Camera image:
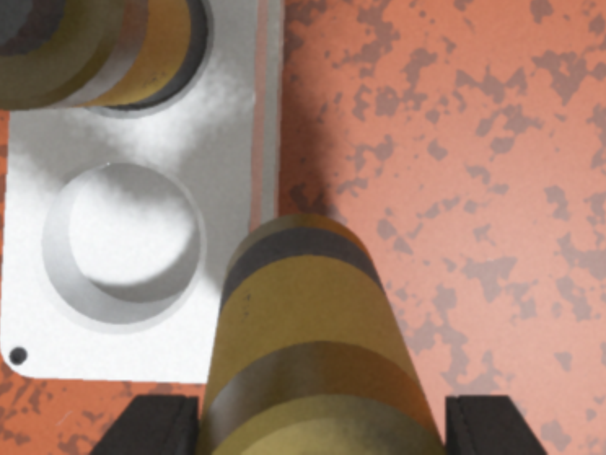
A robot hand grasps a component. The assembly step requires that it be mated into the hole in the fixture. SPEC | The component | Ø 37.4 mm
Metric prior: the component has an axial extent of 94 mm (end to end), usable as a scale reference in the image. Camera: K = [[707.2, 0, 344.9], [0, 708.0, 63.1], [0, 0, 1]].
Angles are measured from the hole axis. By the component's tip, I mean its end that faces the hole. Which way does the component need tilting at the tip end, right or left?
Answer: Right
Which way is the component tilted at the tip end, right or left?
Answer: Left
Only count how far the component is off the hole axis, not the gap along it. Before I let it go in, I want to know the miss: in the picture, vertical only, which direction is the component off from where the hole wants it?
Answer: Down
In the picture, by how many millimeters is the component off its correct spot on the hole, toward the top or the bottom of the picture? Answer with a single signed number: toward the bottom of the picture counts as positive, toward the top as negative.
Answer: +8 mm
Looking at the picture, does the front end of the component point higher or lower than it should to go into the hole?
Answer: higher
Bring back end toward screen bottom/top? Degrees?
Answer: Toward screen top, 7°
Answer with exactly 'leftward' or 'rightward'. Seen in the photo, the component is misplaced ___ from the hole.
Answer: rightward
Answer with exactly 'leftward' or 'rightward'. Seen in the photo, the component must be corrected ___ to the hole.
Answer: leftward
